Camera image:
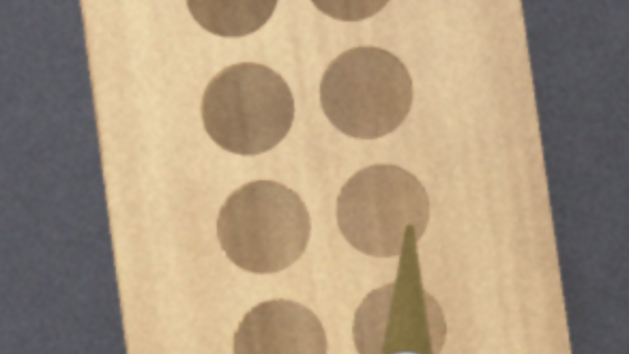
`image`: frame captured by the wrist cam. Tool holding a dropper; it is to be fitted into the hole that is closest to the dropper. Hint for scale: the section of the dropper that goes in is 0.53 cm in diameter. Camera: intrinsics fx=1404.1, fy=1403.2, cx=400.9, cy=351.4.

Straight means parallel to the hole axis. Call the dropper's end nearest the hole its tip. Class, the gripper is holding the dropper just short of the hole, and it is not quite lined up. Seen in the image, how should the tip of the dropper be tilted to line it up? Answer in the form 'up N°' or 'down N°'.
down 29°
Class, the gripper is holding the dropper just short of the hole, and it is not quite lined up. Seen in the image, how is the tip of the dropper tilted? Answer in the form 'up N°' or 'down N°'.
up 29°
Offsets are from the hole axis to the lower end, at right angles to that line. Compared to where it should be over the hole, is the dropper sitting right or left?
right
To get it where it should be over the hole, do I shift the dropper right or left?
left
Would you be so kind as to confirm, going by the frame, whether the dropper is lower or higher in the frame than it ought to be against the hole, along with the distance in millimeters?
Lower, 3 mm
